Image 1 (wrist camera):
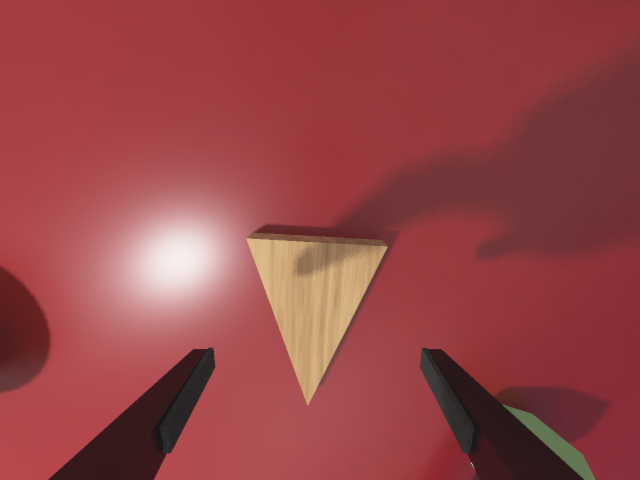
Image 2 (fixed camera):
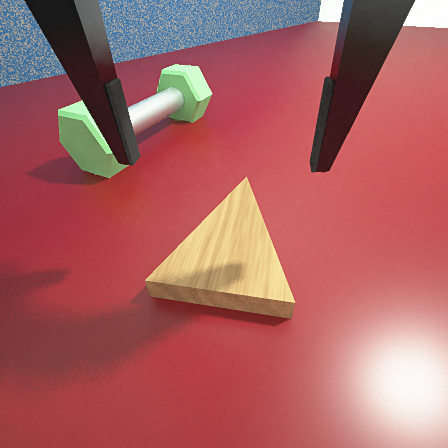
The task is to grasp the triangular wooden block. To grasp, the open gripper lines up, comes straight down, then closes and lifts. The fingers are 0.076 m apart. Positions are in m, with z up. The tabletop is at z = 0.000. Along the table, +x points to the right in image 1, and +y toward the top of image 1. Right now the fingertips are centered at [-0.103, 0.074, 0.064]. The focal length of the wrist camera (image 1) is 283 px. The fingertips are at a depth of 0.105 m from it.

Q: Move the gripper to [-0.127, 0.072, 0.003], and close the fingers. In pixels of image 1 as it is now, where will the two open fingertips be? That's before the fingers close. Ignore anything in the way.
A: [210, 292] and [341, 293]

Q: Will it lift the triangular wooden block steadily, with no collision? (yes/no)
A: no

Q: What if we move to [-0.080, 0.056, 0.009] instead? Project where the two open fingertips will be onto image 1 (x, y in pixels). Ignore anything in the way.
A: [292, 323] and [424, 324]
